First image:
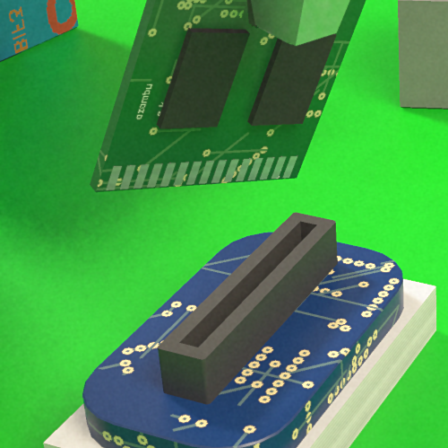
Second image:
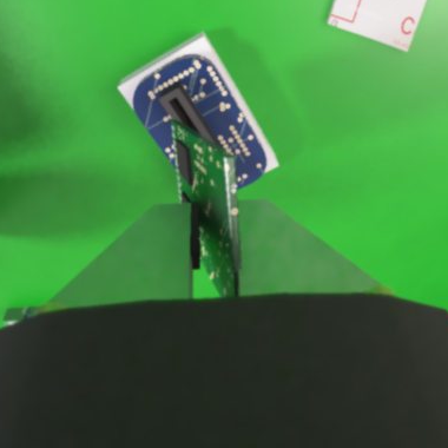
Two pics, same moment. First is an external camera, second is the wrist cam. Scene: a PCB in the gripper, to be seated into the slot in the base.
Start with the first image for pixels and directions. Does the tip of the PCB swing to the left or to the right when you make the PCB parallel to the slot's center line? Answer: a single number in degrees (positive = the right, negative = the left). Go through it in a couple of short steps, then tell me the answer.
Tip at (198, 182)
20 mm back along its center line: (244, 51)
If it were straight, that would be at (183, 41)
The difference has a component of 59.3 px to the right
At about 8.07 px/mm, that's 59.3 / 8.07 = 7.3 mm
Its rear end leans asin(7.3 / 20) = 21° that way, so its tip points to the left
So: +21
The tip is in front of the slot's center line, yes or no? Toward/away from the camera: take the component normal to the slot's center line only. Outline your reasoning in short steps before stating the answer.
The first image: tip at (198, 182), slot at (252, 280)
The second image: tip at (179, 175), slot at (200, 142)
Let g be the gap along the axis, d the offset away from the first image's camera, and s the offset to the right in the first image
s ≈ -5.9 mm
In the first image it looks 13.5 mm out along the axis: 0.85 g + 0.53 d + 0.01 s = 13.5
In the second image it looks -6.3 mm across the axis (right is positive): -0.88 d + 0.48 s = -6.3
Solving: g = 13.5 mm, d = 3.9 mm
So: No
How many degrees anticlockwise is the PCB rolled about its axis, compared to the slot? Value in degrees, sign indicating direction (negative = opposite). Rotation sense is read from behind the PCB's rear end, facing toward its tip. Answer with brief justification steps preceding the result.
Across its tip, its midline runs from (92, 189) to (293, 175)
Matched to the slot, that would run from (133, 223) to (255, 147)
So it's rolled about 27° clockwise
So: -27
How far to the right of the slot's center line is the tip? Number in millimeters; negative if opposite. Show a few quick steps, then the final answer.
Tip at (198, 182), slot at (252, 280)
Gap along the axis ≈ 13.5 mm
Pushed straight in, it lands at (207, 269)
Its miss has a component of 43.9 px to the left
Scale that way ≈ 7.43 px/mm
Offset = 43.9 / 7.43 = 5.9 mm
So: -5.9
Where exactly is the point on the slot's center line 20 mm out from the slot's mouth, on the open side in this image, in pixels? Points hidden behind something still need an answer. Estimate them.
(241, 148)
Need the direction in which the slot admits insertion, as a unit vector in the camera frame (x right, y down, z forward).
[0.00, 0.85, 0.52]
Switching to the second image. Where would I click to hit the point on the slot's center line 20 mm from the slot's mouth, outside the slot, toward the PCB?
(201, 177)
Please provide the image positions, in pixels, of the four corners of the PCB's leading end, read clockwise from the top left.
(170, 120), (176, 119), (188, 226), (182, 227)
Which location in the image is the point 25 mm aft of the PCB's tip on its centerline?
(199, 201)
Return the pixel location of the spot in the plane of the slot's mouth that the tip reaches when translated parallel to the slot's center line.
(181, 152)
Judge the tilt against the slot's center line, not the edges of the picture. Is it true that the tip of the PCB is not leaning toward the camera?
Yes
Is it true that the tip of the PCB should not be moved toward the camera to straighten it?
No
